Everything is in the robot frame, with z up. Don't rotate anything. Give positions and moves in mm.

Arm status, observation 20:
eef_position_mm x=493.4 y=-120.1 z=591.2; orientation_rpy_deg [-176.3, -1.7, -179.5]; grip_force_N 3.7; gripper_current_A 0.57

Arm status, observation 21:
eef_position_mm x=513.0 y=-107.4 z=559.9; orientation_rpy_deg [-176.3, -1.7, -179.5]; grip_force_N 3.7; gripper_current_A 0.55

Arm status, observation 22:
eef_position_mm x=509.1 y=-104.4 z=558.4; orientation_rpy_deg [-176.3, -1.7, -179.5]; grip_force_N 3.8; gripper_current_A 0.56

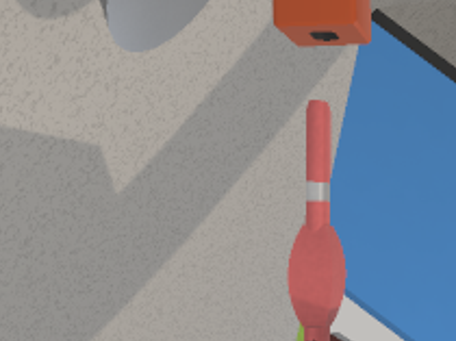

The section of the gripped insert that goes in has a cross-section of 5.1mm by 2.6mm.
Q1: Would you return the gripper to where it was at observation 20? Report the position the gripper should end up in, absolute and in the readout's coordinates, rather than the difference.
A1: x=493.4 y=-120.1 z=591.2

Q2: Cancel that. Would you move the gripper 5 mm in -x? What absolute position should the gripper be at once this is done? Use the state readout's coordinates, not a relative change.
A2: x=504.1 y=-104.4 z=558.4
